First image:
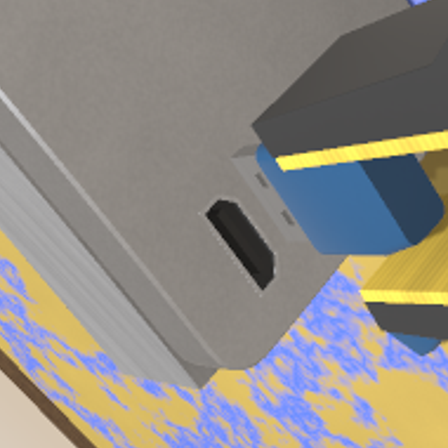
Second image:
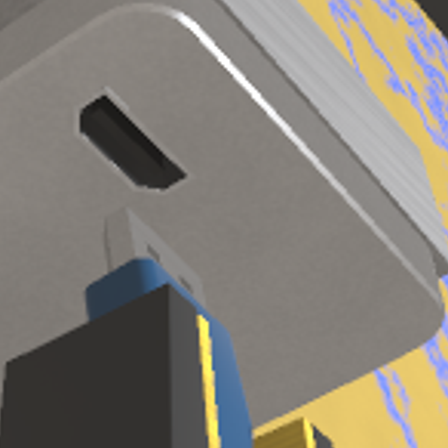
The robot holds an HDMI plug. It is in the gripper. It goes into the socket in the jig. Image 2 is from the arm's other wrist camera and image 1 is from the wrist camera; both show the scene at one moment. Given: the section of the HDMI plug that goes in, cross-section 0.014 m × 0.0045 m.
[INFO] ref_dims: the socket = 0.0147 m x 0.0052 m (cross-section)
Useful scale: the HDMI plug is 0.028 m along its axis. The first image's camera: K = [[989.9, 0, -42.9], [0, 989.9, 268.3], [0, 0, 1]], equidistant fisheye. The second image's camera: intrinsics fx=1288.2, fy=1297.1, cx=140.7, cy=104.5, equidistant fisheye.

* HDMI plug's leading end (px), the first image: (268, 190)
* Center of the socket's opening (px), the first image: (244, 241)
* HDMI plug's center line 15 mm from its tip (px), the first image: (333, 185)
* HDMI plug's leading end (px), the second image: (146, 251)
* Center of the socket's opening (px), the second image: (128, 147)
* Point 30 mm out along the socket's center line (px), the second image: (137, 363)
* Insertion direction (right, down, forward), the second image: [-0.03, -0.62, 0.78]
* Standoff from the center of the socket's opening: 9.0 mm
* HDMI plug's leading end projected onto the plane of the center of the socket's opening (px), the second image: (143, 193)
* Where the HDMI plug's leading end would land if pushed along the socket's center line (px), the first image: (231, 194)

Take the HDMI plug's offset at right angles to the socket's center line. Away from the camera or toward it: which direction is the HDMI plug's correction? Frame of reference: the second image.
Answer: Toward the camera.

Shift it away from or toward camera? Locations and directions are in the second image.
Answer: Toward

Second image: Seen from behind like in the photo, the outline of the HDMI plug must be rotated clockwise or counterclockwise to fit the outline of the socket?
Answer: counterclockwise

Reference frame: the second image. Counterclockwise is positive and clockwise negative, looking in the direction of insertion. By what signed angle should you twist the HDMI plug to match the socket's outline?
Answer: +3°

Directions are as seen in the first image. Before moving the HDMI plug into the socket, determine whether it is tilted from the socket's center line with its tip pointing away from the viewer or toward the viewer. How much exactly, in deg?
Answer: 5 degrees away
